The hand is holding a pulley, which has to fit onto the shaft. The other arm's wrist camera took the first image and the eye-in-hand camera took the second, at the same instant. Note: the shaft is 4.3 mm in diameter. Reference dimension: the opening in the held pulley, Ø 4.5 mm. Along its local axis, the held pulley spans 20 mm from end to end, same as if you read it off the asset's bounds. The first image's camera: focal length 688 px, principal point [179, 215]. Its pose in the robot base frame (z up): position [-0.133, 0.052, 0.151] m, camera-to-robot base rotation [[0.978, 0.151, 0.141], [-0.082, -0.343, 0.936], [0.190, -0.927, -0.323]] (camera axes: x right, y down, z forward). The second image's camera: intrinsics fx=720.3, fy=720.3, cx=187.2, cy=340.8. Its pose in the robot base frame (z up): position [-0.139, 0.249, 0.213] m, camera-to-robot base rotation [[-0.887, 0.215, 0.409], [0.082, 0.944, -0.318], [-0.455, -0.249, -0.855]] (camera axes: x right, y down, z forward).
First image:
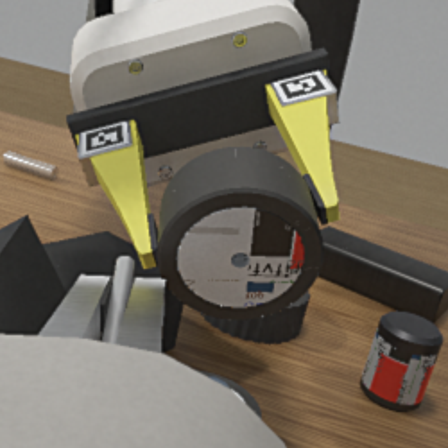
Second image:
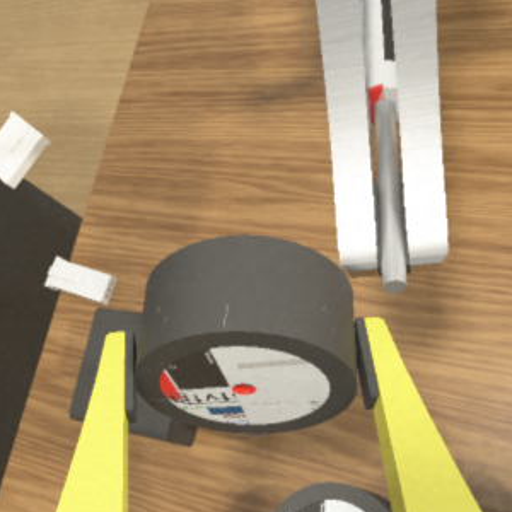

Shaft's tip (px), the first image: [125, 263]
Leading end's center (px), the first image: [240, 260]
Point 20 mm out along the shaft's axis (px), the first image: [133, 217]
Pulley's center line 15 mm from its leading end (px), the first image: [236, 223]
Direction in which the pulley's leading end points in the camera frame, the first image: [-0.02, 0.56, -0.83]
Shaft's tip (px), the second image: [394, 286]
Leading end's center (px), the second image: [247, 297]
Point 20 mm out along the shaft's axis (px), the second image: [400, 385]
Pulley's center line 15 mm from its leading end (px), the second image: [244, 366]
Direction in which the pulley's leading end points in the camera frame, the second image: [0.08, -0.86, 0.51]
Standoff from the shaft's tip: 0.7 mm
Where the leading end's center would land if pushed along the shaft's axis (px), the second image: [248, 294]
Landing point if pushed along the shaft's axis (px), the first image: [240, 262]
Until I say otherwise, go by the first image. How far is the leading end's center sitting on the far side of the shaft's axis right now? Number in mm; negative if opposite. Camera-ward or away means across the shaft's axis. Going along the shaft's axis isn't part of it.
-2.1
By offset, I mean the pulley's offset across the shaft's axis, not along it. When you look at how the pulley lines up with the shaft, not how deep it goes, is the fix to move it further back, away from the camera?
Yes
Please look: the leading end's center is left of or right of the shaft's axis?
Right
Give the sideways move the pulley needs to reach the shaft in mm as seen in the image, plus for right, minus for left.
-26.9 mm
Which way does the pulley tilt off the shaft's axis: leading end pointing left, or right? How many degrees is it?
Right, 1°
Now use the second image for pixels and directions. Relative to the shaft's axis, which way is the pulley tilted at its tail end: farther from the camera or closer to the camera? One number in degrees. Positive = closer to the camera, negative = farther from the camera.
1
